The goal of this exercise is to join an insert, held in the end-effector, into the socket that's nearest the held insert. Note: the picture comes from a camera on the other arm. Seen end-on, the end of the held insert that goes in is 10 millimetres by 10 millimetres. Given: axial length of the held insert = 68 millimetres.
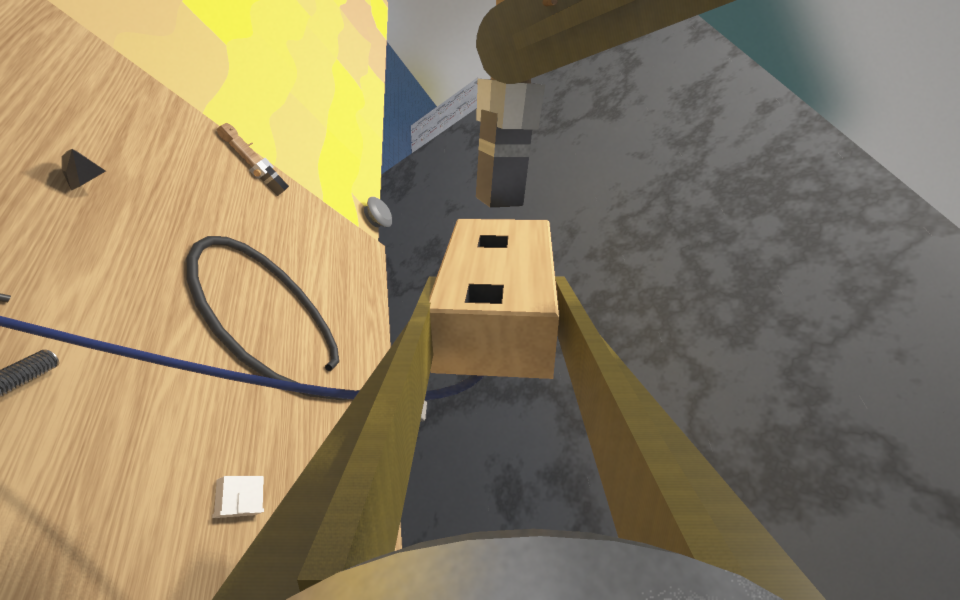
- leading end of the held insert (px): [498, 202]
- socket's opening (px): [484, 293]
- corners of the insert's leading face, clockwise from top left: [476, 198], [506, 196], [522, 206], [490, 207]
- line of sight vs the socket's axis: 58.0°
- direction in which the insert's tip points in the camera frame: [-0.07, 0.88, 0.47]
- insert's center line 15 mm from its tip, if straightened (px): [499, 146]
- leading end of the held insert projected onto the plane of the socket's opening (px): [498, 290]
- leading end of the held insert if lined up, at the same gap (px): [483, 204]
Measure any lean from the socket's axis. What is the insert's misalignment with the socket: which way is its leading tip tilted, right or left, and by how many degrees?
Left, 5.2 degrees
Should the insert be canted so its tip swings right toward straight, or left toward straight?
Right
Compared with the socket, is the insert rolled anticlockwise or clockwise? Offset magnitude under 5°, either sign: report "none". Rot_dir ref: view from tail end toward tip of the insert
anticlockwise
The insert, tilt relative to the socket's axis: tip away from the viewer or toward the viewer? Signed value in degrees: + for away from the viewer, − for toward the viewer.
-4.7
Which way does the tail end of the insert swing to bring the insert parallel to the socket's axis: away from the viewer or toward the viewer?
toward
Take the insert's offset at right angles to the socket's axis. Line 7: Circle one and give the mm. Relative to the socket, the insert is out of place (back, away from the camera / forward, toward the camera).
Back, away from the camera, 1.7 mm
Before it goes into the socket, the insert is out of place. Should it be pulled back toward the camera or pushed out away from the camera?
Pulled back
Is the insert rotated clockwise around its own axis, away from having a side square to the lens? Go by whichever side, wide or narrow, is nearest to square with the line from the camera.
no
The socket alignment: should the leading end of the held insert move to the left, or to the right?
left
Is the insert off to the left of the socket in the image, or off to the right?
It's off to the right.
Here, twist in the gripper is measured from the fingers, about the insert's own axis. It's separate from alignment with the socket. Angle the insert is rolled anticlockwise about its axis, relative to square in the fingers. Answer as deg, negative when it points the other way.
27.8
